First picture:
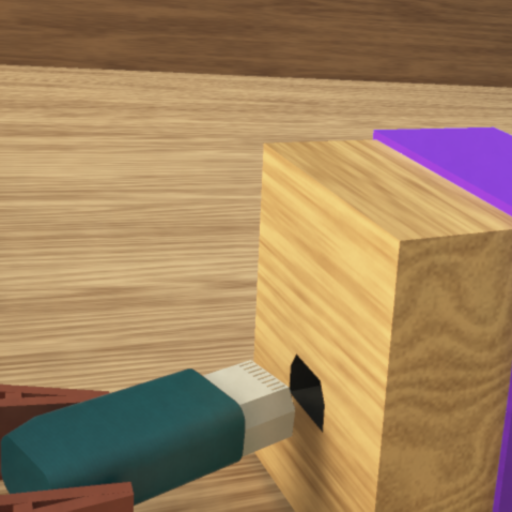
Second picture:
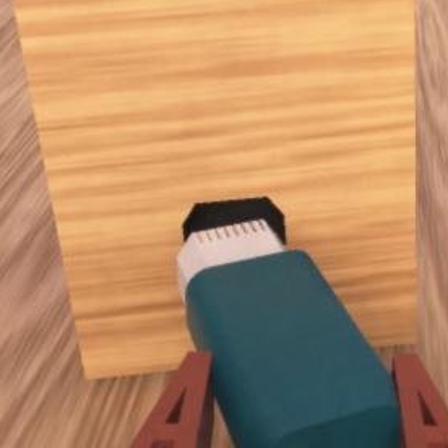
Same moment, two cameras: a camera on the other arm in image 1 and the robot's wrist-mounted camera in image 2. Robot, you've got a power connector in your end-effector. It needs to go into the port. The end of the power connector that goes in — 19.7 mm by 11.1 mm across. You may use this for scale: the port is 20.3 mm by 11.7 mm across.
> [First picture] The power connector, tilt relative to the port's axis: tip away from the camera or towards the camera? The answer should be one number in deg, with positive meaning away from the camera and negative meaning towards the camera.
+14
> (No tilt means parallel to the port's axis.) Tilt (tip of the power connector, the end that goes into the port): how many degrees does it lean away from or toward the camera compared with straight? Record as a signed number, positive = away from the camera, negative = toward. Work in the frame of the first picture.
14°
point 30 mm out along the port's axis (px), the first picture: (171, 416)
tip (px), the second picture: (228, 251)
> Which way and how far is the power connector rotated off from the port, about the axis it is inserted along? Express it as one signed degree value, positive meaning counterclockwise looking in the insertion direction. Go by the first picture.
-4°
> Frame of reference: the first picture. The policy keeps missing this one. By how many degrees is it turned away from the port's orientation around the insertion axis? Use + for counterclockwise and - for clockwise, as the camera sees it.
-4°
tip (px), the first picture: (268, 394)
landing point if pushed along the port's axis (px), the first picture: (304, 387)
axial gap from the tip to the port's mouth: 8.7 mm
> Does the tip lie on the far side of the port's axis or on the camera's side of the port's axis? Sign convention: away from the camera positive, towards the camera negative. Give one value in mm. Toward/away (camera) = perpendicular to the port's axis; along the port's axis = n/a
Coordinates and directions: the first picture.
+1.0
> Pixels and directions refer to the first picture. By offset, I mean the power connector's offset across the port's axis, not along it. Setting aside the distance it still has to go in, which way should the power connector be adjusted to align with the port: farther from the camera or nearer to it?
Nearer
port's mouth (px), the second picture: (233, 225)
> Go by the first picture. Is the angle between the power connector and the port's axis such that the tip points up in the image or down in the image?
up
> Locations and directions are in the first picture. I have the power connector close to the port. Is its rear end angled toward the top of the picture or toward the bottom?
Bottom
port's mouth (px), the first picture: (306, 389)
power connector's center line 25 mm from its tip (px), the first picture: (165, 431)
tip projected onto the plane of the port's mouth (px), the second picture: (228, 225)
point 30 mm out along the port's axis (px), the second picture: (235, 324)
